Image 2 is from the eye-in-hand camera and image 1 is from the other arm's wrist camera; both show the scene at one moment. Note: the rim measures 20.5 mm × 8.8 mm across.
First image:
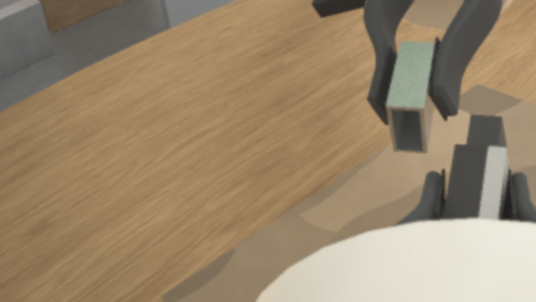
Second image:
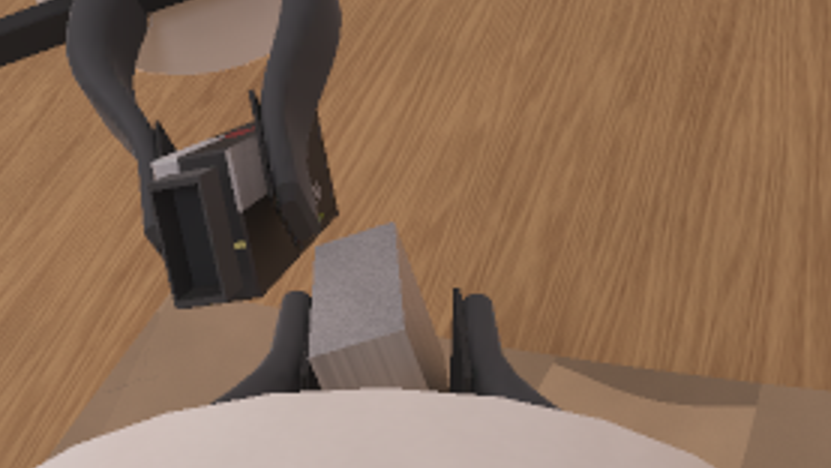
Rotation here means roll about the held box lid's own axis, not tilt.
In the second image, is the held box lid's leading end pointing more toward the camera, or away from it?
Away

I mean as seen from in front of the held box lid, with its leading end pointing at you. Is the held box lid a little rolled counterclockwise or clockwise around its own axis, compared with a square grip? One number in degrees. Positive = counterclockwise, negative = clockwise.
-20
